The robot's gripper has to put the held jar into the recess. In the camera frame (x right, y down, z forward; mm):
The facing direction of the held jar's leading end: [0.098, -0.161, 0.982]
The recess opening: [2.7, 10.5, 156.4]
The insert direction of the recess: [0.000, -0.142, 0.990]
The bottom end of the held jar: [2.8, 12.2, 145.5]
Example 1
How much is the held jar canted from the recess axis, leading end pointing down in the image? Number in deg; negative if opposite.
-1.1
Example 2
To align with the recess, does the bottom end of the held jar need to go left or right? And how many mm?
0 mm
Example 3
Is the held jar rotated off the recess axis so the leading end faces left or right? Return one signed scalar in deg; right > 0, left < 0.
+5.6
